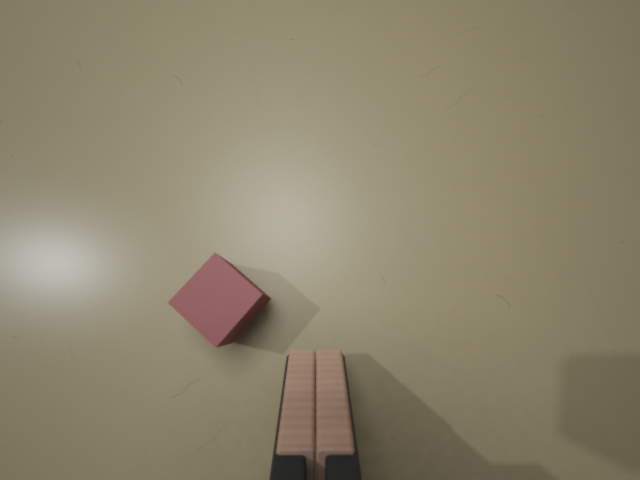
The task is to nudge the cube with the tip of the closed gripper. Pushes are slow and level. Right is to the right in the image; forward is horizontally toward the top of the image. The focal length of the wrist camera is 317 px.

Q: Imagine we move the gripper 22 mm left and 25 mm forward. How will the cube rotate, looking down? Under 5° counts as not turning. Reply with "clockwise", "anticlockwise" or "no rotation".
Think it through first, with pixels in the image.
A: The push goes from (315, 380) to (253, 302).
In the image, it goes mostly up.
The center of mass is at (224, 300). Projected to the push's height, it's at (228, 301).
The push's line passes right of the center of mass.
Pushing up, right of the center of mass, turns it counterclockwise.
Answer: anticlockwise

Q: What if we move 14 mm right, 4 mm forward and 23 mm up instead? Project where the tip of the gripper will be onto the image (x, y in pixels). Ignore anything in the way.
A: (367, 379)
